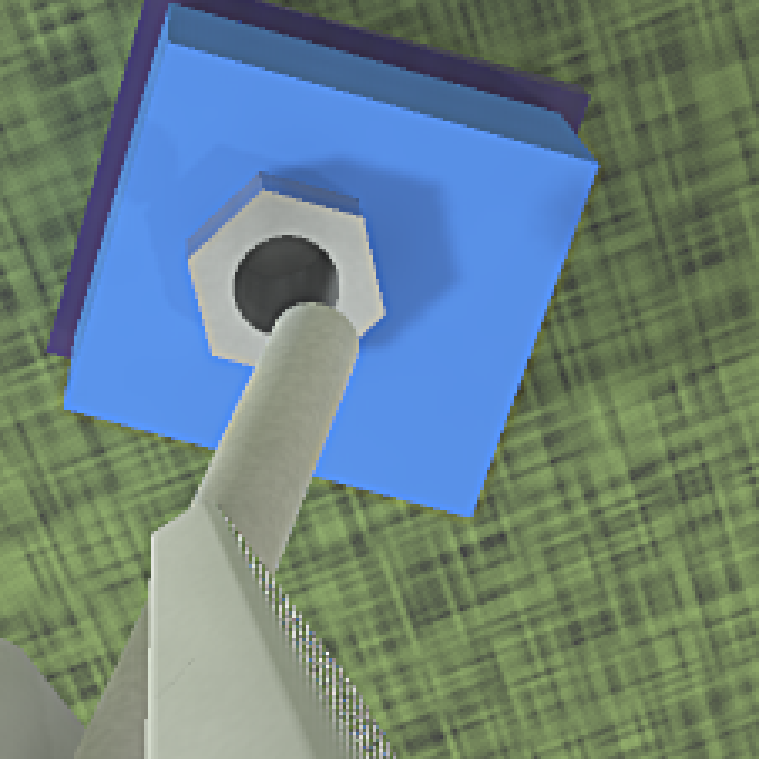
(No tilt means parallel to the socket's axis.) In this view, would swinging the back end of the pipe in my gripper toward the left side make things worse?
Yes
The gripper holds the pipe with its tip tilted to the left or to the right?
The tip is tilted to the right.
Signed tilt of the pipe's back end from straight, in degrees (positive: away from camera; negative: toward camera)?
+7°
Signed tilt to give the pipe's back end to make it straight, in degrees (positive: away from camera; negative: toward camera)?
-7°
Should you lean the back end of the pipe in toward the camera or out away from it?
toward
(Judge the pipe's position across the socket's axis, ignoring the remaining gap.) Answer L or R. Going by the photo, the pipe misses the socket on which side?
R
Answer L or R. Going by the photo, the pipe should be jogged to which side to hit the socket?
L
